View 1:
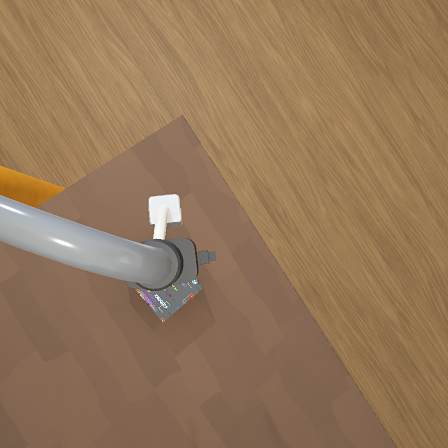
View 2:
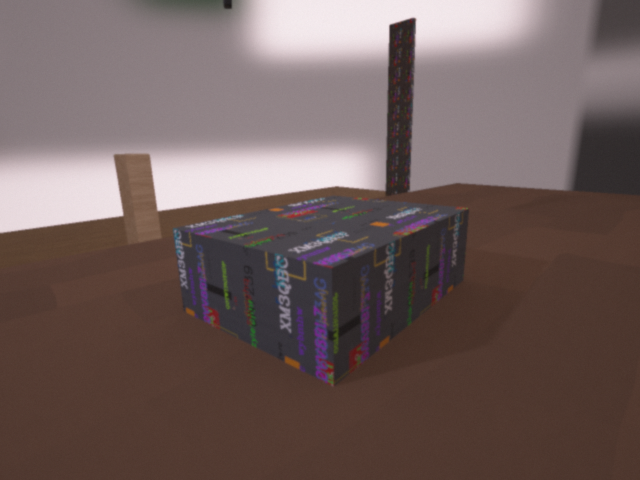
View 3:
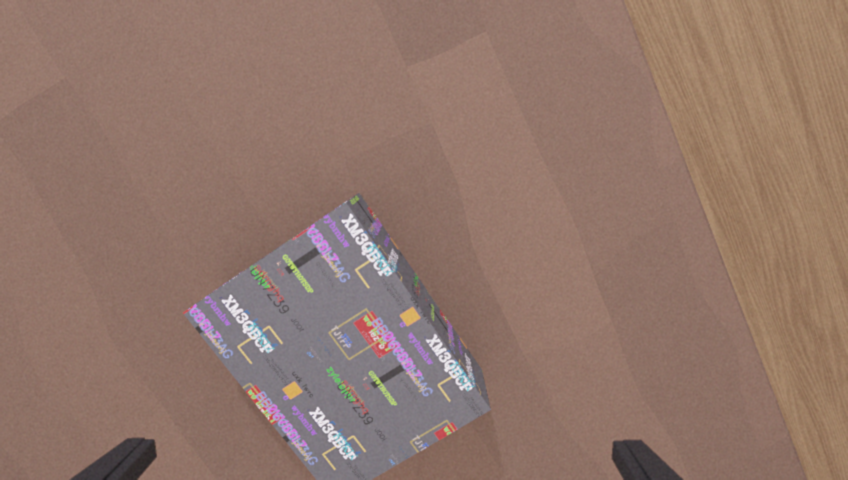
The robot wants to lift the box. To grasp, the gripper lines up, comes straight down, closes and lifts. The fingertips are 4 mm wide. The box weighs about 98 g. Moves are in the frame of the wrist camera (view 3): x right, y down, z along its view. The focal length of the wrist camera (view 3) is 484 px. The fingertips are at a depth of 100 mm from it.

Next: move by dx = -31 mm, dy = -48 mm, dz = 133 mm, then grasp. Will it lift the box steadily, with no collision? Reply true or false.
false

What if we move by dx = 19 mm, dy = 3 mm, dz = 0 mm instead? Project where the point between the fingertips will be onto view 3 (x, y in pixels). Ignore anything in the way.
(473, 461)

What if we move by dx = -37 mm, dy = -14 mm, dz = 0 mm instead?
(204, 380)

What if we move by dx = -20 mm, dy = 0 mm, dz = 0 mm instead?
(287, 448)
